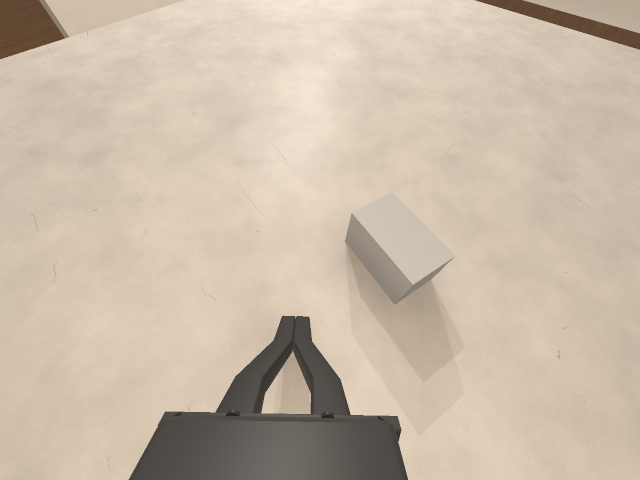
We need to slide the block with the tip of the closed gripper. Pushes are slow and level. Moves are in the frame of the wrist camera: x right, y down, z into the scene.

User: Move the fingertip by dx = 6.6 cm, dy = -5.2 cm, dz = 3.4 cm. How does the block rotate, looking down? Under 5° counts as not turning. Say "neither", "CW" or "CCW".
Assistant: CW
